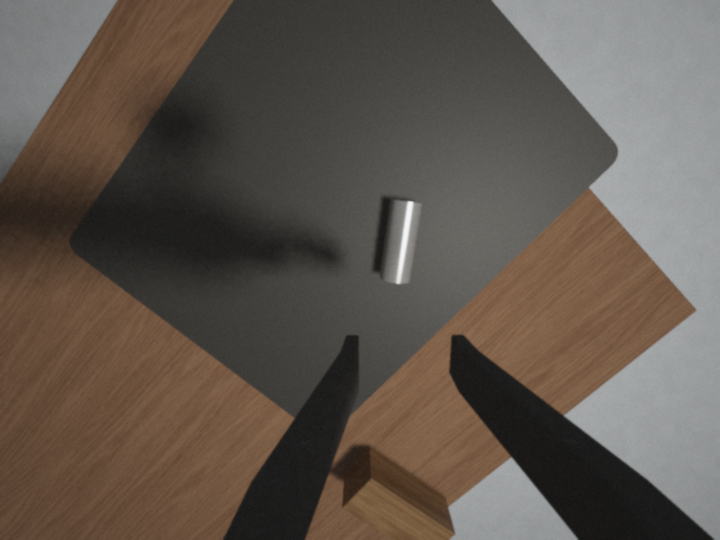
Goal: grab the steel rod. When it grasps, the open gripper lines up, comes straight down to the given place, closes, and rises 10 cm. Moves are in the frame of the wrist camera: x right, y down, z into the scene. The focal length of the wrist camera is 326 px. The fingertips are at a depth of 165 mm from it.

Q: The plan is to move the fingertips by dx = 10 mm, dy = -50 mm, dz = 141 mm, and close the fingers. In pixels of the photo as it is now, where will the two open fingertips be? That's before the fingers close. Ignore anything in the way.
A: (370, 262) and (419, 262)

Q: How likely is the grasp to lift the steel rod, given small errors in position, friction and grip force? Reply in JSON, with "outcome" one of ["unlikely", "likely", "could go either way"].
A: {"outcome": "likely"}

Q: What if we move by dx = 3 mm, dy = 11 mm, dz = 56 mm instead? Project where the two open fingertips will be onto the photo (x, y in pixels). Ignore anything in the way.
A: (363, 350) and (432, 350)

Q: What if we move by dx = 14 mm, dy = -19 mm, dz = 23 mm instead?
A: (383, 311) and (463, 311)

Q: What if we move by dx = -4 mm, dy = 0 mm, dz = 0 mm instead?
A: (351, 354) and (442, 354)

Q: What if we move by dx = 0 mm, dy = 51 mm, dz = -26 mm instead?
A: (358, 491) and (466, 490)
